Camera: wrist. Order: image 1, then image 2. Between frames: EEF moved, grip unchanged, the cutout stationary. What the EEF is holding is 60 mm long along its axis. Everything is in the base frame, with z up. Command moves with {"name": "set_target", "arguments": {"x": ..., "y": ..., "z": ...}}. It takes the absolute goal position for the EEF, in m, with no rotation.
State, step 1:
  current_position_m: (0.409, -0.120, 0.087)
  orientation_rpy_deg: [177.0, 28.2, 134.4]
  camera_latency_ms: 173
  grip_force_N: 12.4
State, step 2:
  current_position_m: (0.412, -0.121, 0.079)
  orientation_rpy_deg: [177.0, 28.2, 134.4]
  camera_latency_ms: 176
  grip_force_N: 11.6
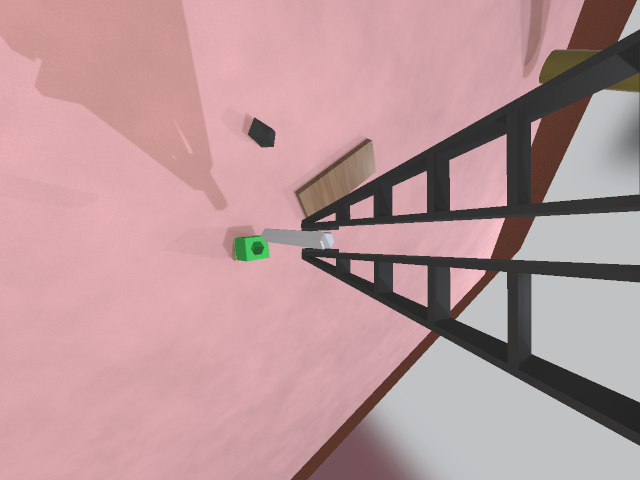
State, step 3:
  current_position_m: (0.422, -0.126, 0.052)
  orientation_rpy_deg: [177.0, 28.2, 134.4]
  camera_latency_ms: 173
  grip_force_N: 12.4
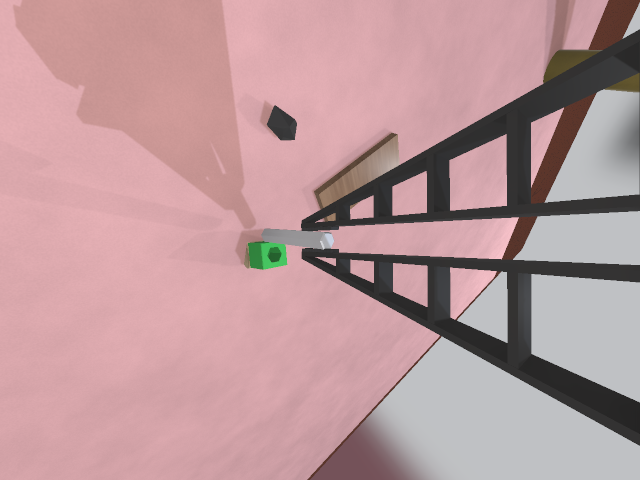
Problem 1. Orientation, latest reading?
[177.0, 28.2, 134.4]

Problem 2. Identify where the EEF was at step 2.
(0.412, -0.121, 0.079)
